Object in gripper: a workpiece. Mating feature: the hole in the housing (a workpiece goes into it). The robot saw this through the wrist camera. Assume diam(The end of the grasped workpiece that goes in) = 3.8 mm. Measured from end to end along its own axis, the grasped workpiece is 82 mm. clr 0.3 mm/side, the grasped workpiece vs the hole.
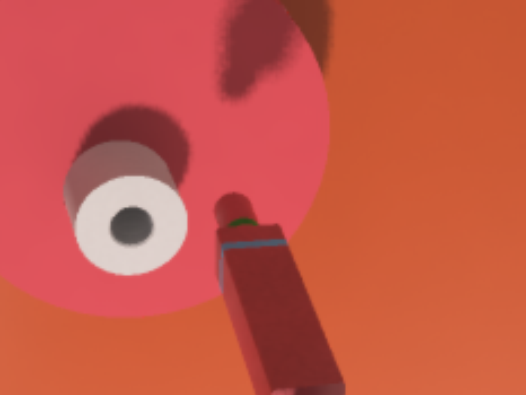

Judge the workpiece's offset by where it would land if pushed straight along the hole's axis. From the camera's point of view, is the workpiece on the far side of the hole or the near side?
The near side

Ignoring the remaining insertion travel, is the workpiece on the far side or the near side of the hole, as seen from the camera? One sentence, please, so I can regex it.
It is on the near side.

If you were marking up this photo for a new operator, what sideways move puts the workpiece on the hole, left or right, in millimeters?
Left, 9.9 mm

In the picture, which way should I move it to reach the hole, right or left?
left

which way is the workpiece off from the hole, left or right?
right

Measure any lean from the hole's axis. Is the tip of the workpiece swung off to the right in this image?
Yes.

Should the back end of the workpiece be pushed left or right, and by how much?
Right, 3.3°

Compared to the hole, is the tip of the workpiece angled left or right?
Right.
